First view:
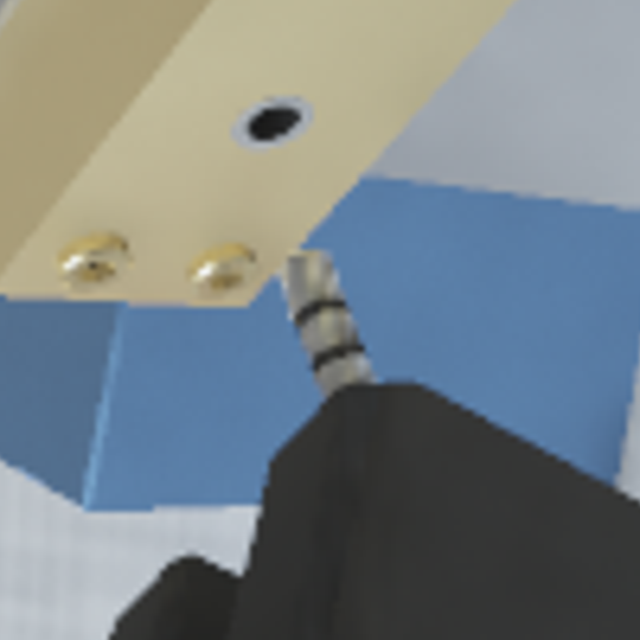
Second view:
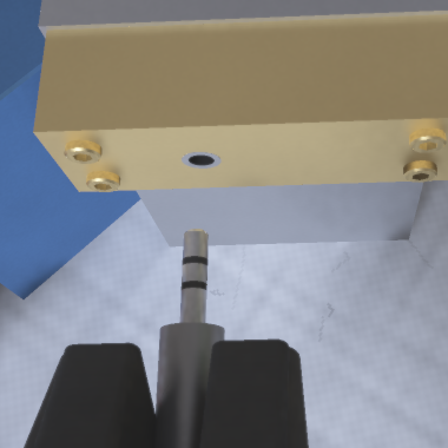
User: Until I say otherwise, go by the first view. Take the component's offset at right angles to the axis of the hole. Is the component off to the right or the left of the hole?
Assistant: It's off to the left.
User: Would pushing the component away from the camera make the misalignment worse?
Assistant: No
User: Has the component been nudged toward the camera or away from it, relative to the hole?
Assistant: Toward it
